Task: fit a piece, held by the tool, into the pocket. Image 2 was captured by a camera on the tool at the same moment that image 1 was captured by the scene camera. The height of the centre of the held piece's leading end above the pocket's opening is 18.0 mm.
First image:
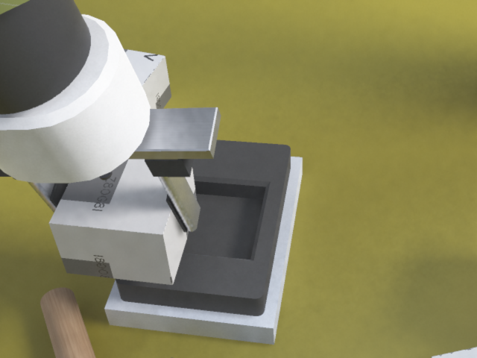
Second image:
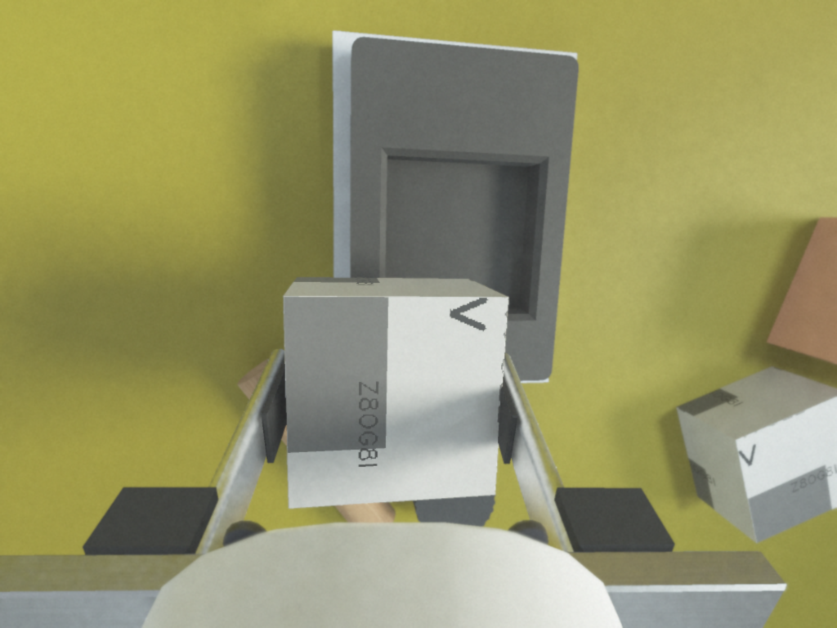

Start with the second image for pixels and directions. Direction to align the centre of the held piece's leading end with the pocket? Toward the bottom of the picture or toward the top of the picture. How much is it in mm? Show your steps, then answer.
Leading end at (384, 360), pocket at (463, 239)
Gap along the axis ≈ 18.0 mm
Pushed straight in, it lands at (379, 344)
Its miss has a component of 103.4 px toward the bottom of the picture
Scale that way ≈ 3.06 px/mm
Offset = 103.4 / 3.06 = 33.8 mm
Answer: up, 33.8 mm
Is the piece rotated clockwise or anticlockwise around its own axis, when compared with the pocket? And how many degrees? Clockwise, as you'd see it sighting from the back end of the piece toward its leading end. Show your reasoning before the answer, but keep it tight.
Across its leading end, its midline runs from (298, 362) to (465, 359)
Matched to the pocket, that would run from (298, 362) to (465, 359)
So it's rolled about 0°
Answer: 0°
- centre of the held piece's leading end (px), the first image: (134, 237)
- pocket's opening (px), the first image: (209, 214)
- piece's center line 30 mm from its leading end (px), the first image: (123, 191)
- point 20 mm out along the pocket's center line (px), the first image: (206, 186)
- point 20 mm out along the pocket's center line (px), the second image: (481, 242)
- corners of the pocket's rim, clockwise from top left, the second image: (387, 154), (542, 162), (530, 314), (385, 315)
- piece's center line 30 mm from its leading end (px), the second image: (396, 399)
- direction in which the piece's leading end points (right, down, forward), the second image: [-0.16, -0.19, 0.97]
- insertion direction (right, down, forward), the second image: [-0.15, -0.20, 0.97]
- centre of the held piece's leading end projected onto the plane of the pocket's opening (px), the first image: (140, 262)
